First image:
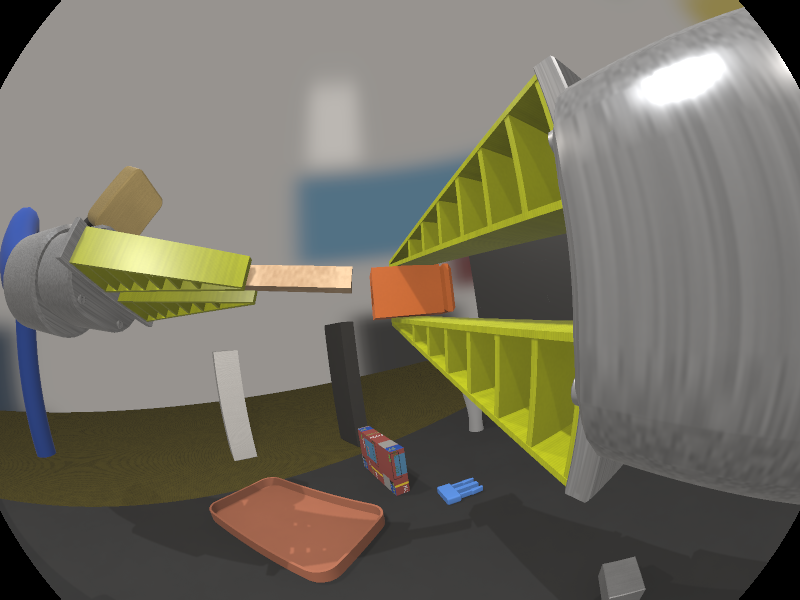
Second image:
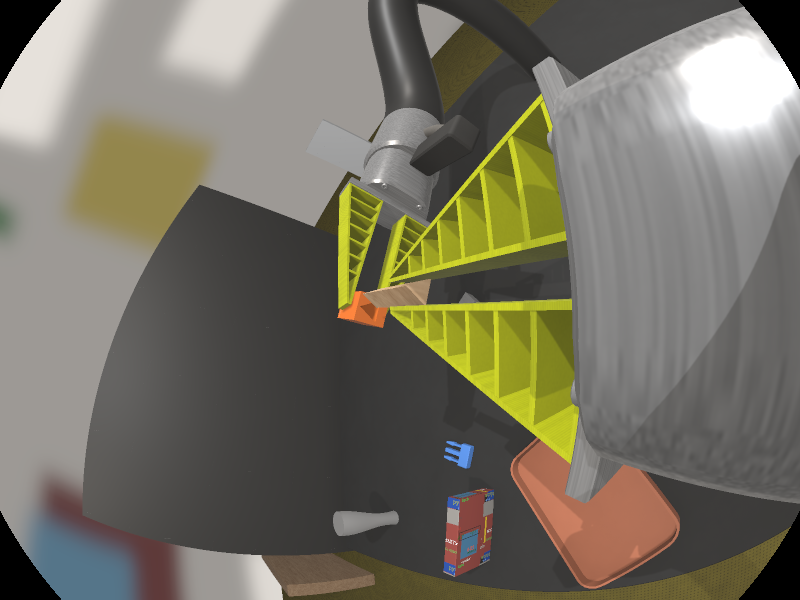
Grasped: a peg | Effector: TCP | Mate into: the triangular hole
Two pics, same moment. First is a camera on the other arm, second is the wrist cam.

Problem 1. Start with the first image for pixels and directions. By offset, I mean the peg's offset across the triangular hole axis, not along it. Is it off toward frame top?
Yes
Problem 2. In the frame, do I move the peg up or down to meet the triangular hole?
down
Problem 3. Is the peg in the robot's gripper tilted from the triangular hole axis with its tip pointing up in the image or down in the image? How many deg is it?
Down, 6°
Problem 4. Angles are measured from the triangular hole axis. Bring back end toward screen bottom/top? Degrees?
Toward screen bottom, 6°
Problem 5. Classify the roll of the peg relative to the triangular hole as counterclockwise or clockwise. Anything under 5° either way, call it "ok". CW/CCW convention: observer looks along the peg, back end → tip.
ok
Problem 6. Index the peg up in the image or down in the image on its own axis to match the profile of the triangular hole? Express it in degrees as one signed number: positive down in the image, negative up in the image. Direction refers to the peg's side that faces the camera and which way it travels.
+2
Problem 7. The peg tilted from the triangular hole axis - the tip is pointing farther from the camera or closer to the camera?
Closer
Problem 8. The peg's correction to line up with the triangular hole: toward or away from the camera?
Away
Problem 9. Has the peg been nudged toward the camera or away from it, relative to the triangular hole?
Toward it
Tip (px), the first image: (351, 282)
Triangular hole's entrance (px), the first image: (372, 295)
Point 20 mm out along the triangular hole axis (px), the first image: (326, 299)
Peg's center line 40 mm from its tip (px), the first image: (260, 280)
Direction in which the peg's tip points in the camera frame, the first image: [0.99, 0.03, 0.13]
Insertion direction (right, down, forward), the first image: [0.98, -0.08, 0.15]
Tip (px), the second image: (373, 296)
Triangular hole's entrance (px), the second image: (372, 309)
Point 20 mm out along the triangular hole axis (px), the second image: (386, 310)
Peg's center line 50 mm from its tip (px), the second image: (410, 291)
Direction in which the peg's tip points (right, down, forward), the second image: [-0.41, 0.03, 0.91]
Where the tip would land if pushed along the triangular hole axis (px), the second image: (367, 297)
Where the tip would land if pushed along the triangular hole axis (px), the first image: (371, 281)
